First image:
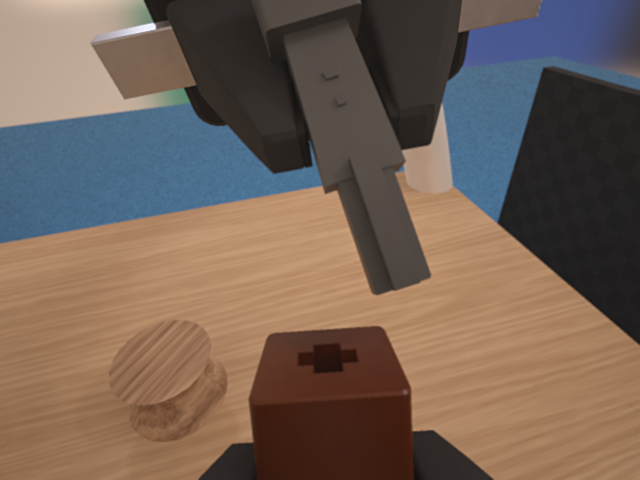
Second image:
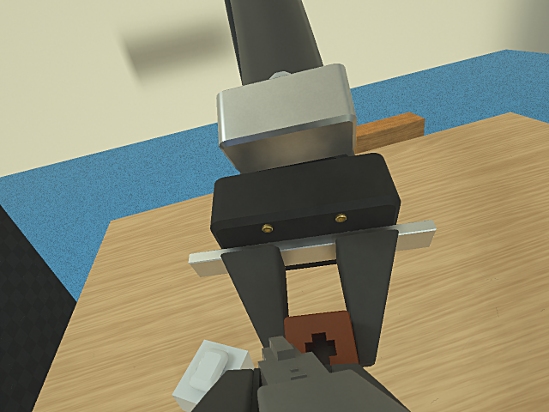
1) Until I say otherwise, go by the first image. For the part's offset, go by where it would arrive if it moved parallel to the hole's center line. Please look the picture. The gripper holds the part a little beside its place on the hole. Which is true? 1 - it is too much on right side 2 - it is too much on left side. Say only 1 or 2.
1

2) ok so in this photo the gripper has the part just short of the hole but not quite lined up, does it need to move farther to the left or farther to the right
farther to the left

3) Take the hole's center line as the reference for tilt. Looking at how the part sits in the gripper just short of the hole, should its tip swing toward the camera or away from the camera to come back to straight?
Its tip should swing 14° away from the camera.

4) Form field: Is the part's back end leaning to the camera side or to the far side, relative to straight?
The back end leans 14° to the far side.

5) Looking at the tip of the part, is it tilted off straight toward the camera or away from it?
Toward

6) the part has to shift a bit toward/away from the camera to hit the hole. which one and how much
toward, 2.2 mm

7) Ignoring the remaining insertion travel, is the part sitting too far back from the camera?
Yes.

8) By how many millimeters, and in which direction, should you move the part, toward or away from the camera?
2.2 mm toward the camera

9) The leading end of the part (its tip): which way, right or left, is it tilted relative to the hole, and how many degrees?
Right, 16°
